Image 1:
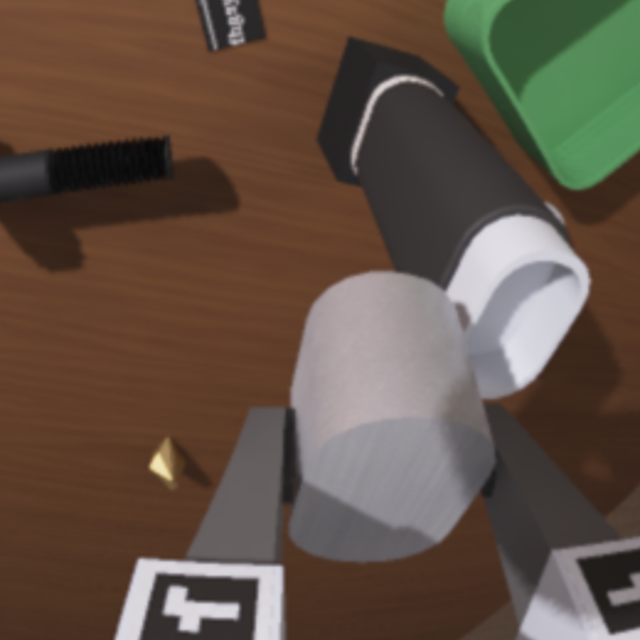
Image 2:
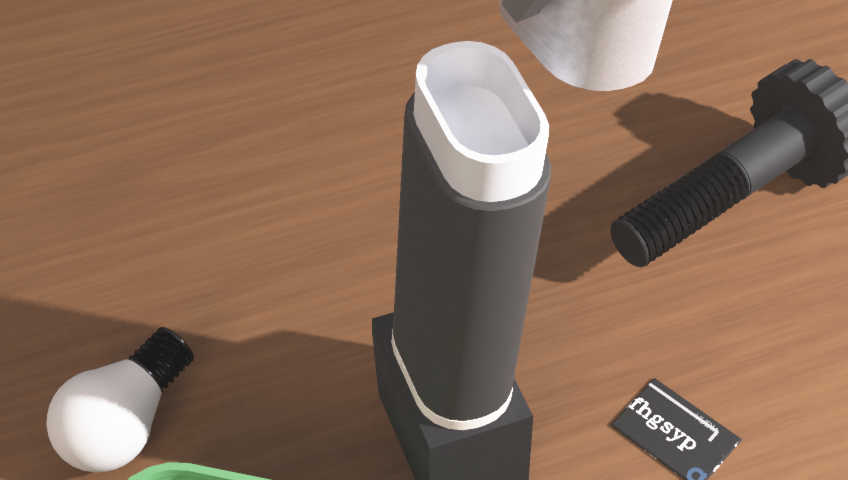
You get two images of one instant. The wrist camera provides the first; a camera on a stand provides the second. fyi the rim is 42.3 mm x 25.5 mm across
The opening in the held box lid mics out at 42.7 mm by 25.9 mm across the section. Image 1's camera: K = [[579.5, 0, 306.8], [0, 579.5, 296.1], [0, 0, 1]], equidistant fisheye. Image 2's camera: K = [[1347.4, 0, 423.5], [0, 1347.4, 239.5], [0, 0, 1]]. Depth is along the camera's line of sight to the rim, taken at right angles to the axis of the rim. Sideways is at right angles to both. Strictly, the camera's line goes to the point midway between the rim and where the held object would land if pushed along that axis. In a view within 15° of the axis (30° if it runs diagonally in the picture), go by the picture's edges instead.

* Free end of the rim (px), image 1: [517, 331]
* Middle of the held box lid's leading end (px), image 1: [370, 362]
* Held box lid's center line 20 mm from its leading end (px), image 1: [379, 439]
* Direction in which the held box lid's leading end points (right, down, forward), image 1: [0.00, -0.63, 0.78]
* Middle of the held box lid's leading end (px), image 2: [575, 33]
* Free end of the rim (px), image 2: [481, 99]
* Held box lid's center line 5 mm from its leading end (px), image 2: [579, 17]
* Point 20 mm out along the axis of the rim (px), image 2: [488, 39]
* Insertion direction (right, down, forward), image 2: [-0.05, 0.63, 0.78]
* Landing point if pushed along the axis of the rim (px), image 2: [574, 39]
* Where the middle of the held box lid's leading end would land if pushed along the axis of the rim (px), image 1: [369, 355]

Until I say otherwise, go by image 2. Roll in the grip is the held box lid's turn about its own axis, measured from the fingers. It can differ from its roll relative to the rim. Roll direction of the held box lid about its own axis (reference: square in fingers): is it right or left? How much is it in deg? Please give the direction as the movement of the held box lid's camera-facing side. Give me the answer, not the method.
9 deg left

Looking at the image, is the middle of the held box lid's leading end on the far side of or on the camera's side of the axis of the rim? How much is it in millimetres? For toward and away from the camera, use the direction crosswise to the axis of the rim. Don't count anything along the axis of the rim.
26.3 mm to the far side

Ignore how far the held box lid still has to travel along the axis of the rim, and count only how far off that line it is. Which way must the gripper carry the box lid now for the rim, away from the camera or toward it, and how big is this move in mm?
Toward the camera, 26.3 mm.

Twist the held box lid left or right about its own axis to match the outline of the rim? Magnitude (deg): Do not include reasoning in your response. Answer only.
7 deg left

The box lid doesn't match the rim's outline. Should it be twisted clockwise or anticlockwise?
clockwise

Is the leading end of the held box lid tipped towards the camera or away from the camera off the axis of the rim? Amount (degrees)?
5 deg towards

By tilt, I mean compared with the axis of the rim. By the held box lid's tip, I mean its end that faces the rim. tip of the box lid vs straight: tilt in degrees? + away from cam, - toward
-5°

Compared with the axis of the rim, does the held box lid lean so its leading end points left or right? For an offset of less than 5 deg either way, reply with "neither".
neither

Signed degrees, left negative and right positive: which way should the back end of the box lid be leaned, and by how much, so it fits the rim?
-2°

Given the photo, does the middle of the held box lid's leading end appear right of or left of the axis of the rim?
Right
